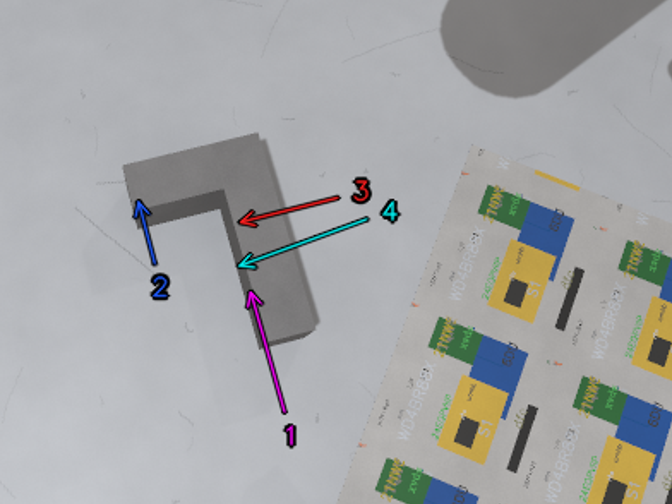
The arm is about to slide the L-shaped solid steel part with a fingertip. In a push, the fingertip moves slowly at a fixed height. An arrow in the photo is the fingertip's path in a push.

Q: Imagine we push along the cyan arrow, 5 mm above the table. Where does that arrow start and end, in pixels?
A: From (366, 219) to (239, 265)

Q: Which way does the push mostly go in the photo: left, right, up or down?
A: left

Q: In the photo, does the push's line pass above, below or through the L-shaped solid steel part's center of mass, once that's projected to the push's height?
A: Below it

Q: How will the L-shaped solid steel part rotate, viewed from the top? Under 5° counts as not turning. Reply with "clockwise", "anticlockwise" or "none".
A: clockwise
